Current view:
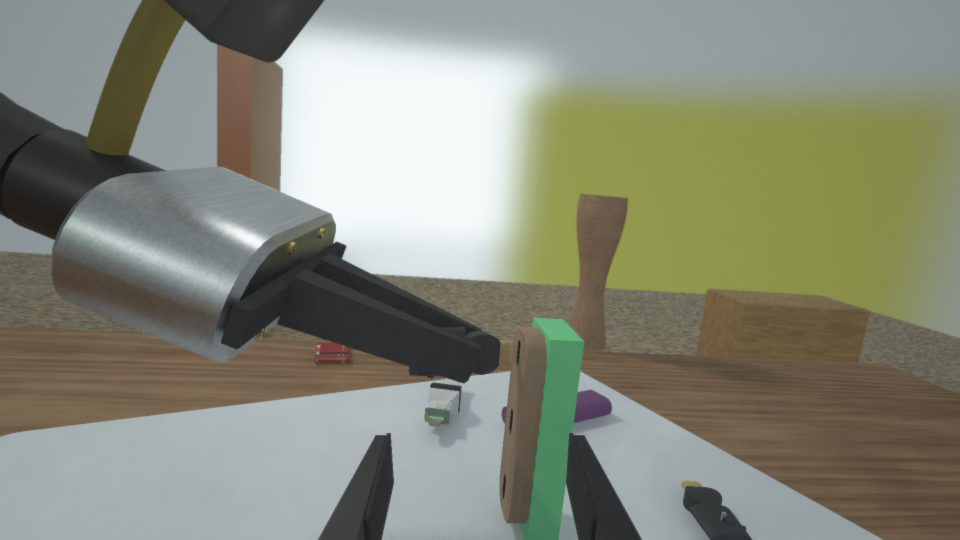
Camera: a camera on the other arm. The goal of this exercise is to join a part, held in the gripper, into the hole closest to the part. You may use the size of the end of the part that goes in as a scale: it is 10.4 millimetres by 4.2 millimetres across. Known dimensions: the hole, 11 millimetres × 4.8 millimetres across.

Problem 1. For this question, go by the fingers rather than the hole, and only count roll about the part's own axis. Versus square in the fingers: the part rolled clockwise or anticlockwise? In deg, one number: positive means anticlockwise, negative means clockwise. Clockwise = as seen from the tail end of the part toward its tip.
12
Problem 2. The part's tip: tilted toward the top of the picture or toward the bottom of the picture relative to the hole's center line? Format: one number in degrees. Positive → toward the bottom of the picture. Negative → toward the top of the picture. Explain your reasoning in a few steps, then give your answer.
Tip at (510, 352)
10 mm back along its center line: (488, 352)
If it were straight, that would be at (487, 351)
The difference has a component of 0.9 px toward the bottom of the picture
At about 2.37 px/mm, that's 0.9 / 2.37 = 0.4 mm
Its tail end leans asin(0.4 / 10) = 2° that way, so its tip points toward the top of the picture
Answer: -2
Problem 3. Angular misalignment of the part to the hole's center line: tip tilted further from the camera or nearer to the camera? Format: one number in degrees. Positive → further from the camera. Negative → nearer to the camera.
11
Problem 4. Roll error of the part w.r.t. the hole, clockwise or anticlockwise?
anticlockwise
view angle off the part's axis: 68 degrees
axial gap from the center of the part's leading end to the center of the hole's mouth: 3.3 mm
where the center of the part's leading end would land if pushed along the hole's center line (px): (518, 352)
